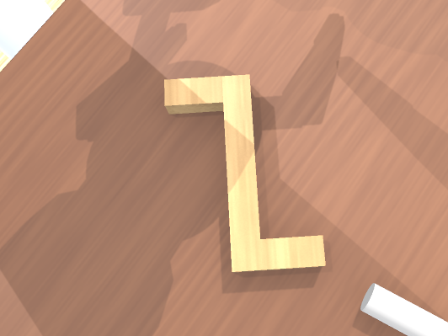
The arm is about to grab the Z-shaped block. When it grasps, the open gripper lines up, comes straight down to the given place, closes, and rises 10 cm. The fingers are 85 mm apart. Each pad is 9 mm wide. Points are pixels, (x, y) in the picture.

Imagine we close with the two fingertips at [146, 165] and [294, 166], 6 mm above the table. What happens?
It's held firmly, and lifts cleanly.
